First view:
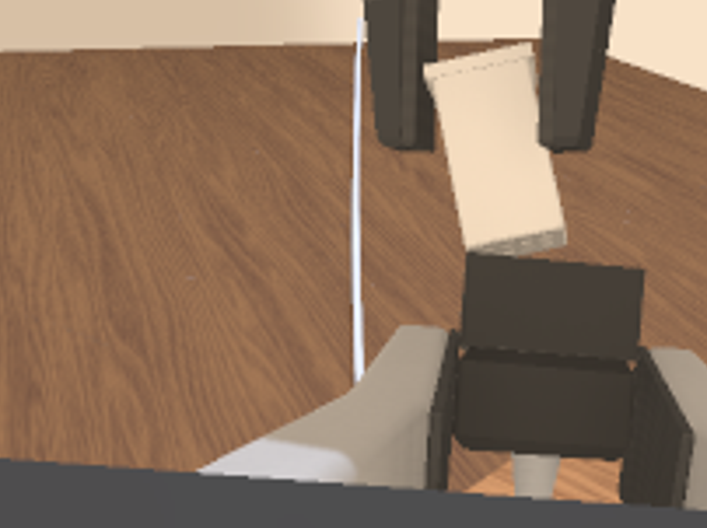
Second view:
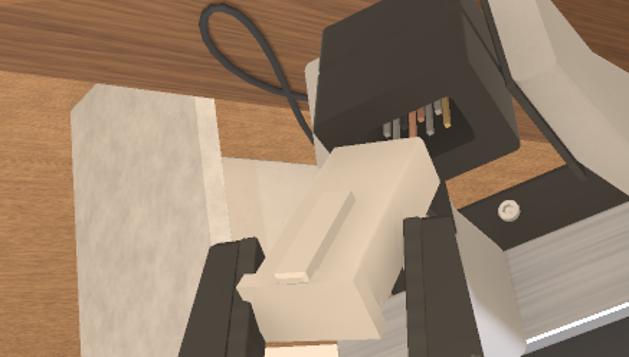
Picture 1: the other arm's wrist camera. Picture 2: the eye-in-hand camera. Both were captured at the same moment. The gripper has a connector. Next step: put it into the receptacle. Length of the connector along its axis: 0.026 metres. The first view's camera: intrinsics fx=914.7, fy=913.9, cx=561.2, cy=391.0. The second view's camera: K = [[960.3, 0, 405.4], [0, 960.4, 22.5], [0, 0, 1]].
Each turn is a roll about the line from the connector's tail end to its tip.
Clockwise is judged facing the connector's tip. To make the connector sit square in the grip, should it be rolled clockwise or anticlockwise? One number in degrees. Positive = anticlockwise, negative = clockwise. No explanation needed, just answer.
+12
